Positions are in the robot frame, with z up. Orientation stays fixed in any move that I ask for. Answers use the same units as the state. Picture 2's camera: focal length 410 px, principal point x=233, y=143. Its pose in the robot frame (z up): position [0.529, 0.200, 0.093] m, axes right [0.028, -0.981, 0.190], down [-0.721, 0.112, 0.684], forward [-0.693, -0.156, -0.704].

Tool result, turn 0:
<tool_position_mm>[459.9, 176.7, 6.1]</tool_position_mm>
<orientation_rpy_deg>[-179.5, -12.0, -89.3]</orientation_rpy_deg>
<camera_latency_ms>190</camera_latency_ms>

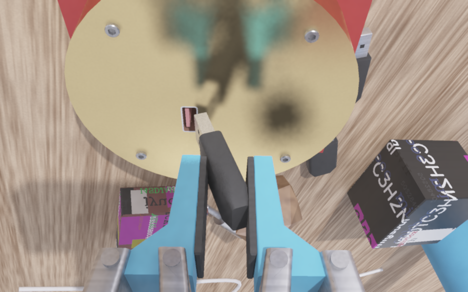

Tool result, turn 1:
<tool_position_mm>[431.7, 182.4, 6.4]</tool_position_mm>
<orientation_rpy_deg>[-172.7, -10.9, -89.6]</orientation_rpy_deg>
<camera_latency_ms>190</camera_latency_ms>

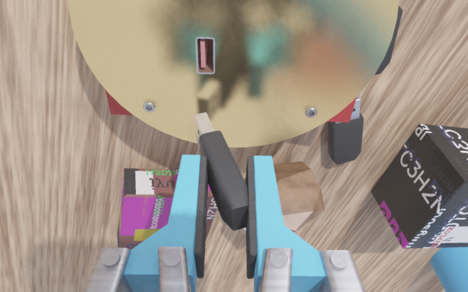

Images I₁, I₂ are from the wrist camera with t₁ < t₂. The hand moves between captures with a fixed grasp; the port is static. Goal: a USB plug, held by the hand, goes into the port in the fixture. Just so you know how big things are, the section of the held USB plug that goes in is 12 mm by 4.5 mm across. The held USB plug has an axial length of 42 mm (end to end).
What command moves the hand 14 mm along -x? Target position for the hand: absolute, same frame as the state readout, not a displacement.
[417.7, 182.4, 6.4]

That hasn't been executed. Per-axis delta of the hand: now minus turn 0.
[-28.2, 5.7, 0.3]
